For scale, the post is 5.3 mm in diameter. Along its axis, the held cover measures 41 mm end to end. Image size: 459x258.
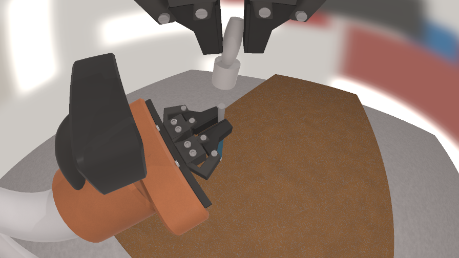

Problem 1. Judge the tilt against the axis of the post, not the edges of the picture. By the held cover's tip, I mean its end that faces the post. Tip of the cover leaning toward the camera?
Yes
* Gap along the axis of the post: 27.1 mm
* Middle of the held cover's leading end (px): x=223, y=82
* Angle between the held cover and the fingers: 19°
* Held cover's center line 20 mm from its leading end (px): x=229, y=54
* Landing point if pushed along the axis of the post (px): x=221, y=107

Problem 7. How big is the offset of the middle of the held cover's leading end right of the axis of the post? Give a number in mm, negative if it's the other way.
0.2

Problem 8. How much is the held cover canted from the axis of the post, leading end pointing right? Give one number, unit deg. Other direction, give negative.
-6

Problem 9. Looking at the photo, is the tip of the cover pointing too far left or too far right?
It's pointing too far left.
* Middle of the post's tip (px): x=221, y=106

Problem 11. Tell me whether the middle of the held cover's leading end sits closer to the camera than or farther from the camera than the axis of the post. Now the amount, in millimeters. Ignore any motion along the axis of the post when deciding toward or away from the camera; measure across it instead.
1.3 mm closer
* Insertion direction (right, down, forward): [-0.08, 0.46, 0.88]
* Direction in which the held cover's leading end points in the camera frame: [-0.18, 0.56, 0.81]
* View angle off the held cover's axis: 52°

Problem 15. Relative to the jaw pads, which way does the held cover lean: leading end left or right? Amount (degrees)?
12° left
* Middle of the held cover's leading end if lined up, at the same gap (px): x=223, y=80
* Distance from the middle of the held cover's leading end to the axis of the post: 1.3 mm
